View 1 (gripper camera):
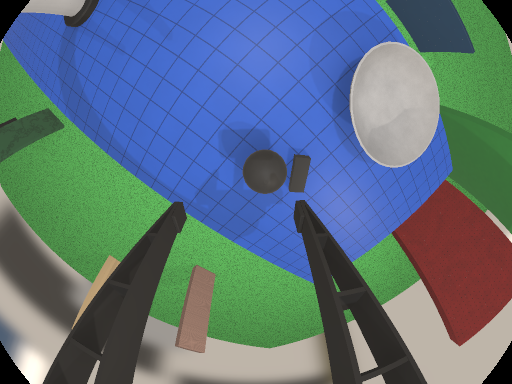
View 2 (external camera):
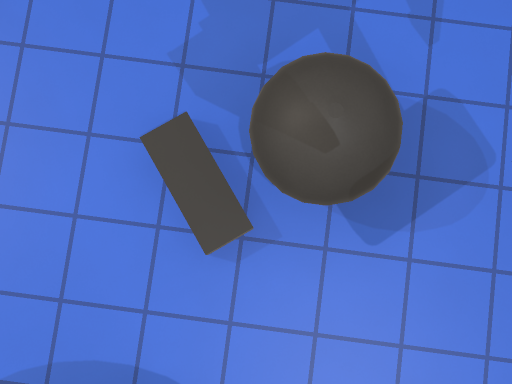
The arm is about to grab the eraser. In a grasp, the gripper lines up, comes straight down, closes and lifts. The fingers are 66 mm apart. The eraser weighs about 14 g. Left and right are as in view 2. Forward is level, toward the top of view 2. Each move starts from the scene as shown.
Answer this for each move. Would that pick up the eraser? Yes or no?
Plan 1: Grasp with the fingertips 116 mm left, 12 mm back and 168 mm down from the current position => No
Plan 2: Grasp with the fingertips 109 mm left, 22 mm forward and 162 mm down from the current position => Yes
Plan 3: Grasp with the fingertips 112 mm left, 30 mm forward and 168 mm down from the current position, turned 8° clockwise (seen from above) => Yes
